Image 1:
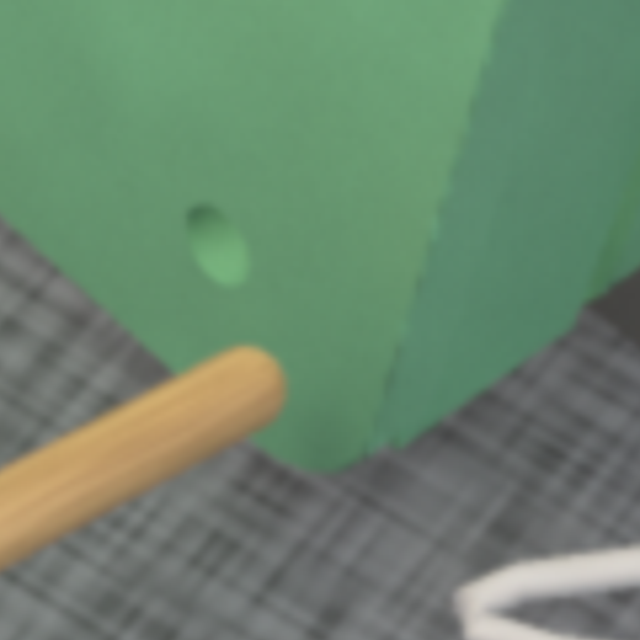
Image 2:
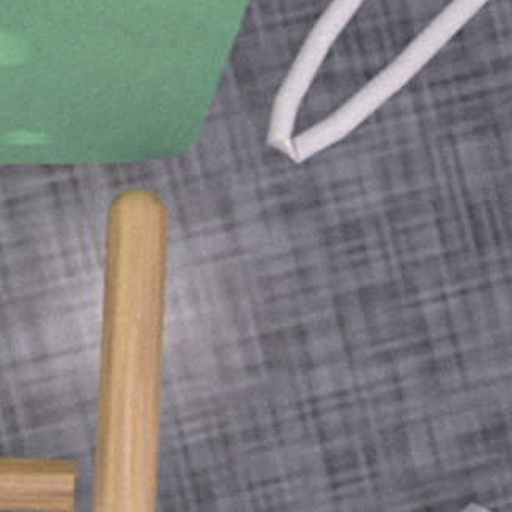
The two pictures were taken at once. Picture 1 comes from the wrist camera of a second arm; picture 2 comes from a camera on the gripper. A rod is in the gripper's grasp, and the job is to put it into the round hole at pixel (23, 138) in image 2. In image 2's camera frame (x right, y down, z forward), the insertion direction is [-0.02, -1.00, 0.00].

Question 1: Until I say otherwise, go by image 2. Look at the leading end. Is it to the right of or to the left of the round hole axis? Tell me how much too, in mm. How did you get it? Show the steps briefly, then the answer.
Leading end at (139, 189), round hole at (23, 138)
Gap along the axis ≈ 6.4 mm
Pushed straight in, it lands at (138, 137)
Its miss has a component of 114.6 px to the right
Scale that way ≈ 8.26 px/mm
Offset = 114.6 / 8.26 = 13.9 mm
Answer: 13.9 mm right
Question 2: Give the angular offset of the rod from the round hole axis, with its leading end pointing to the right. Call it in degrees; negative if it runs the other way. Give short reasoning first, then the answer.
Leading end at (139, 189)
30 mm back along its center line: (127, 436)
If it were straight, that would be at (143, 434)
The difference has a component of 16.5 px to the left
At about 8.26 px/mm, that's 16.5 / 8.26 = 2.0 mm
Its tail end leans asin(2.0 / 30) = 4° that way, so its leading end points to the right
Answer: 4
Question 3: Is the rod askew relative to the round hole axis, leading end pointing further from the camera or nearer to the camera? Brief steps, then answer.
If it were straight, the rod would be seen about 82° from end-on
It's seen about 78° from end-on
Its tail end leans 82 - 78 = 4° nearer to the camera, so its leading end points further from the camera
Answer: Further
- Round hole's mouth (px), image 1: (217, 245)
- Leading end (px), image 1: (274, 373)
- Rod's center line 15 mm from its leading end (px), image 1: (143, 443)
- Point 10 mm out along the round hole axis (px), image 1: (135, 298)
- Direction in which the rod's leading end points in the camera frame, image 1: [0.81, -0.46, 0.36]
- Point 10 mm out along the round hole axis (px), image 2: (25, 220)
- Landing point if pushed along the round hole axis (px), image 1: (326, 338)
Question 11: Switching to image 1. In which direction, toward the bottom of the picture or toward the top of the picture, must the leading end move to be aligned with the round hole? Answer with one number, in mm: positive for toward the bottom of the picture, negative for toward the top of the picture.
-12.2
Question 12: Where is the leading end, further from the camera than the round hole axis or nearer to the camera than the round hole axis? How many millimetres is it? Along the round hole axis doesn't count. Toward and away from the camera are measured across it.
6.6 mm nearer
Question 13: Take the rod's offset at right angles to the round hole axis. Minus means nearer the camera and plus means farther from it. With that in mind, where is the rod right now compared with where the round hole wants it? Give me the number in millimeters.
-6.6 mm
